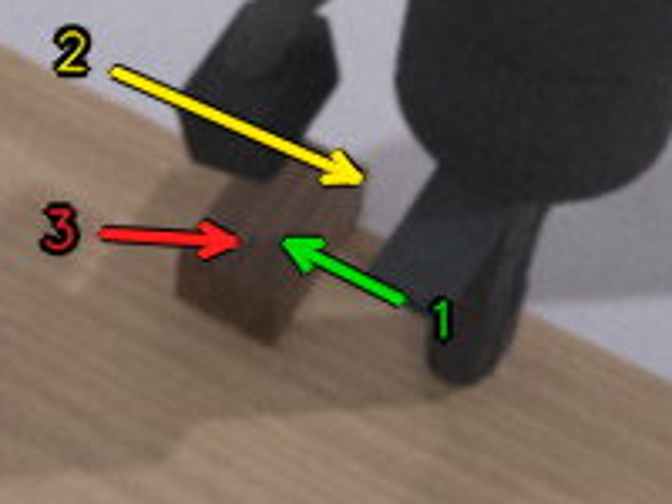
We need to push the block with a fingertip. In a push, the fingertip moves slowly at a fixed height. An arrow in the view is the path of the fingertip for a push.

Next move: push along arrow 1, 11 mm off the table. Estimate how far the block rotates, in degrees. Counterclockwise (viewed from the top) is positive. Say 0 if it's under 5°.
0
